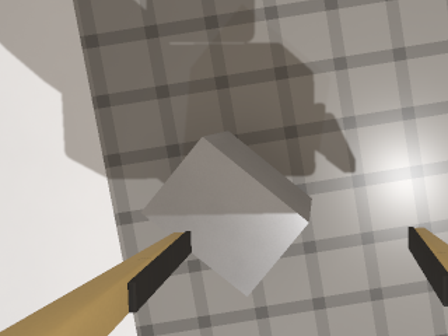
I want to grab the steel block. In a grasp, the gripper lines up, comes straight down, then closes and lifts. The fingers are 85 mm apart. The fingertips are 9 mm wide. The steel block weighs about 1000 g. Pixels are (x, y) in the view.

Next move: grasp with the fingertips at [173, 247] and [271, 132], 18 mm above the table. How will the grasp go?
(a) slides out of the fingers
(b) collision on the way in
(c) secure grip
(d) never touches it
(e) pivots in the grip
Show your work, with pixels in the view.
Way in: clear.
The fingers overlap it by 23 mm from their tips.
Width at the pads: 47 mm
Once gripped, the pads press on it head-on.
Weight: about 1000 g
Center of mass: [236, 204], 11 mm horizontally from the middle of where it's gripped
The pads can hold that.
Answer: c
